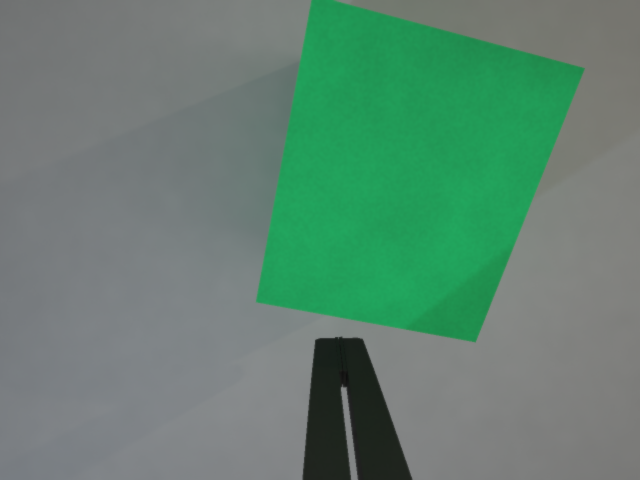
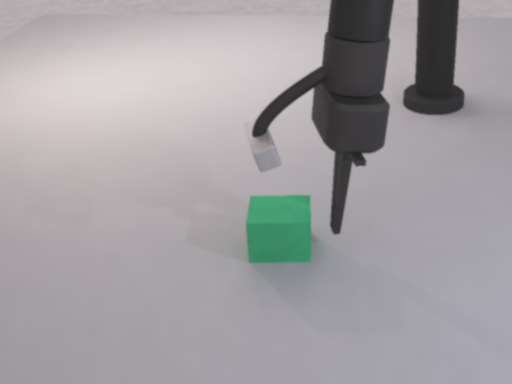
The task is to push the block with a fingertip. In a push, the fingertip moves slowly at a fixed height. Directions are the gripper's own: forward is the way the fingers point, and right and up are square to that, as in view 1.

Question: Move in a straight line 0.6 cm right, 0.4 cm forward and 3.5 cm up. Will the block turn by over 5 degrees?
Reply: No
